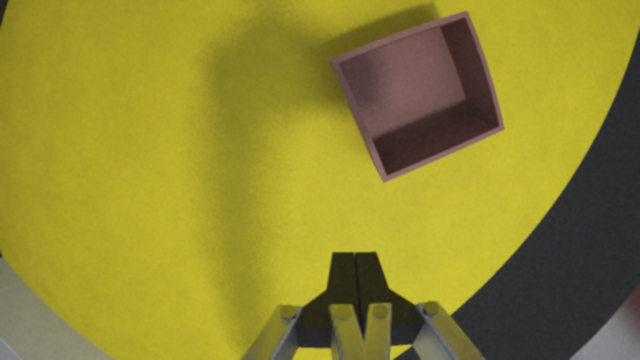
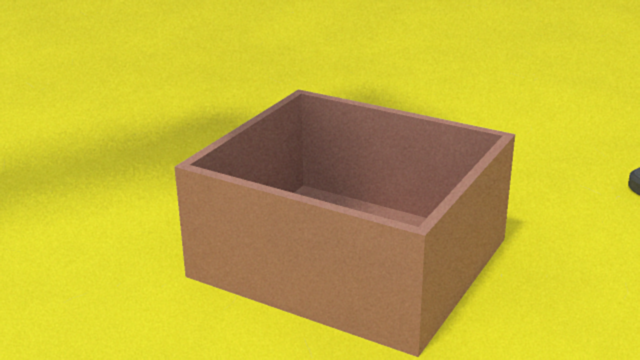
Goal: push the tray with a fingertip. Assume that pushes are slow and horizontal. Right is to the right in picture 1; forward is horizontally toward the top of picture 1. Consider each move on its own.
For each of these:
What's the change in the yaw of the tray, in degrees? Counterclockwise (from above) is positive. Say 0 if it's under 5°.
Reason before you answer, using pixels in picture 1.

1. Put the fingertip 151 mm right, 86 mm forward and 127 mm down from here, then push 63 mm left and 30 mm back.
Center of mass: (415, 92)
Path: (515, 71) to (451, 97)
Looking along the push, its line passes 14 mm left of the center of mass.
Pushing on the left turns it clockwise.
Answer: -17

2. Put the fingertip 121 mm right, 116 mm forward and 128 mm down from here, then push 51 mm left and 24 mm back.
Center of mass: (415, 92)
Path: (488, 30) to (433, 48)
Looking along the push, its line passes 26 mm right of the center of mass.
Pushing on the right turns it counterclockwise.
Answer: 25

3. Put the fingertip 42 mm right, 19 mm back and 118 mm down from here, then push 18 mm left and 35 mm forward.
Center of mass: (415, 92)
Path: (392, 189) to (372, 146)
Looking along the push, its line passes 49 mm left of the center of mass.
Pushing on the left turns it clockwise.
Answer: -17

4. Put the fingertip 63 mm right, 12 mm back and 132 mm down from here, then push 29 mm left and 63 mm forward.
Center of mass: (415, 92)
Path: (413, 176) to (384, 99)
Looking along the push, its line passes 24 mm left of the center of mass.
Pushing on the left turns it clockwise.
Answer: -34
